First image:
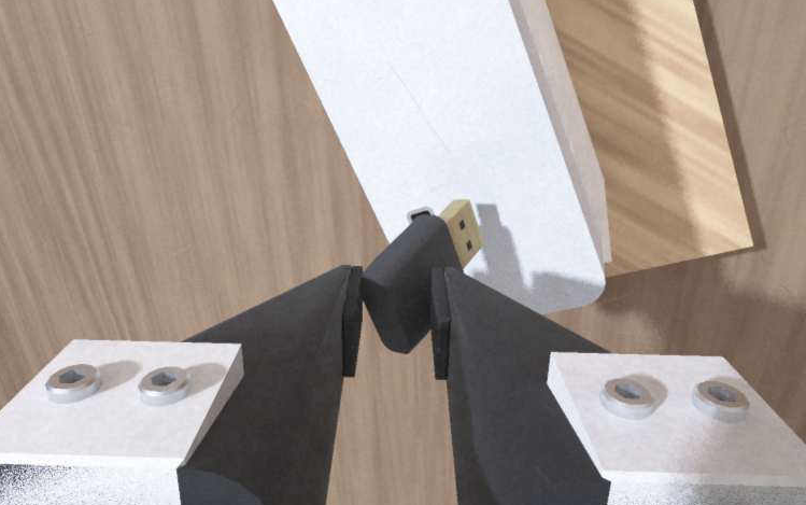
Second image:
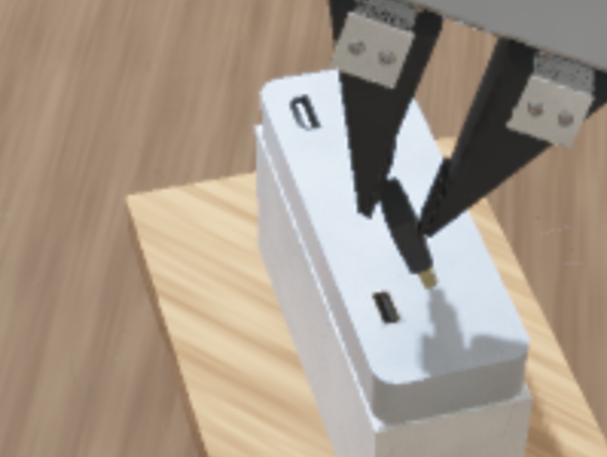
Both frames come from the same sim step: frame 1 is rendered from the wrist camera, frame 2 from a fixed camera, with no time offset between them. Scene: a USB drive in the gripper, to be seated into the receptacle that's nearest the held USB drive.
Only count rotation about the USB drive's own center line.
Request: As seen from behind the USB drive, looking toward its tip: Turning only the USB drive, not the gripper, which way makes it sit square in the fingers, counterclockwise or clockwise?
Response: clockwise
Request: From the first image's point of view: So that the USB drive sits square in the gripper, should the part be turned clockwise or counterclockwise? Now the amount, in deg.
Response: clockwise, 25°
